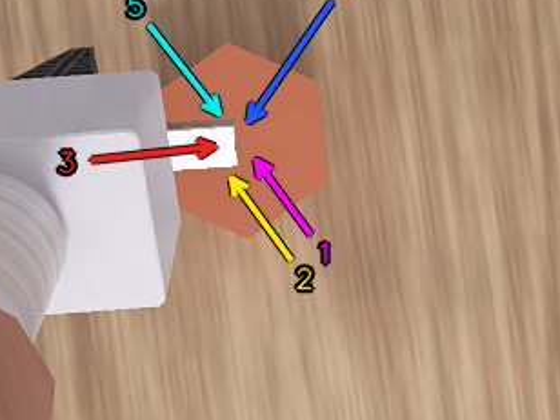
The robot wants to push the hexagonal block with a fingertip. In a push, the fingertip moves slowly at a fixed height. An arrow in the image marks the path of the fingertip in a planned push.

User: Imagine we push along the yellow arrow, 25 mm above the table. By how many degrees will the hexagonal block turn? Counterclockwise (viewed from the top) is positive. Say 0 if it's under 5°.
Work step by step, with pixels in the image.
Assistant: The push goes from [290, 258] to [231, 178].
In the image, it goes mostly up.
The center of mass is at [241, 141].
The push's line passes left of the center of mass.
Pushing up, left of the center of mass, turns it clockwise.
Answer: -18
